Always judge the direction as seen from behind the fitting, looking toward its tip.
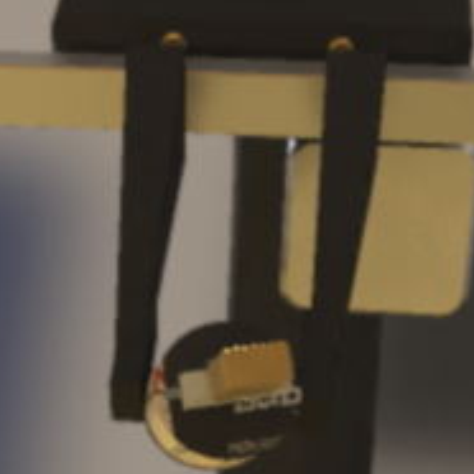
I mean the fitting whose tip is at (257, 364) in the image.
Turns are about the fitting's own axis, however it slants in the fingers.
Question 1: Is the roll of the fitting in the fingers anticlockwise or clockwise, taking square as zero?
clockwise

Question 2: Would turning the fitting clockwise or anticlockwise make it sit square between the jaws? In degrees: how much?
13 degrees anticlockwise
